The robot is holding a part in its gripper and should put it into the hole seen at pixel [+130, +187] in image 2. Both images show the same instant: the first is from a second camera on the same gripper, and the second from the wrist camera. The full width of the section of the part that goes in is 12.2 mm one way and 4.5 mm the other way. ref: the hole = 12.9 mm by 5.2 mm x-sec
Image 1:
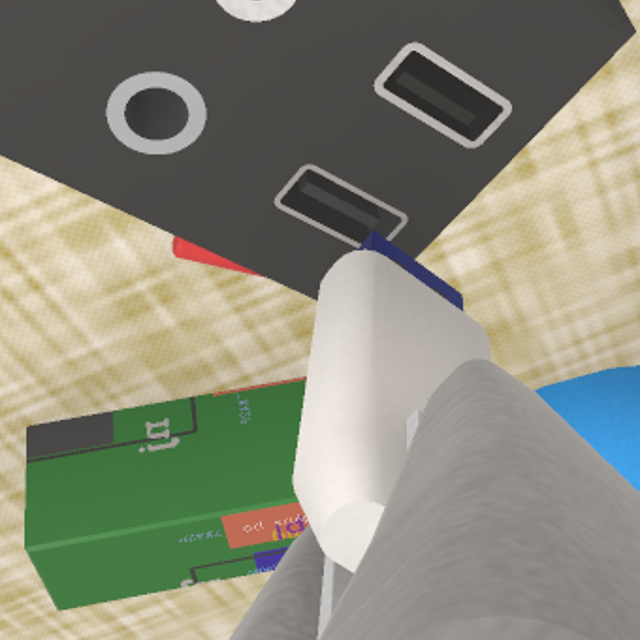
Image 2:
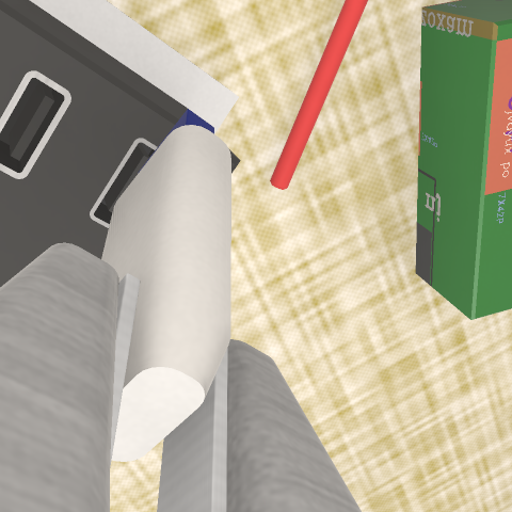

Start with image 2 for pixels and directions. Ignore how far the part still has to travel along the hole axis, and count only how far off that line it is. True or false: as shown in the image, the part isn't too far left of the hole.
True
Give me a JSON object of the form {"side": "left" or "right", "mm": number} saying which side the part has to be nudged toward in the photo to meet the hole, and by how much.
{"side": "left", "mm": 5.9}
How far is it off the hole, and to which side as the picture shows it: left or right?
5.9 mm to the right
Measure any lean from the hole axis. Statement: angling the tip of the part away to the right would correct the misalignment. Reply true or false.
false
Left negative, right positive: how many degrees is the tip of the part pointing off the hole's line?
16°
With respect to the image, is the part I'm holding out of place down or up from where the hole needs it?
up
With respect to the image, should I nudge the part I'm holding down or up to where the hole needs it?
down
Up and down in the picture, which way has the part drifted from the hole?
Up
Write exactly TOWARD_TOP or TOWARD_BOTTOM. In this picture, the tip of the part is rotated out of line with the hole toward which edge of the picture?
TOWARD_TOP
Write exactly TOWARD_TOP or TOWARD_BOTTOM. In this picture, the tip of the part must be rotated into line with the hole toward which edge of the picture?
TOWARD_BOTTOM
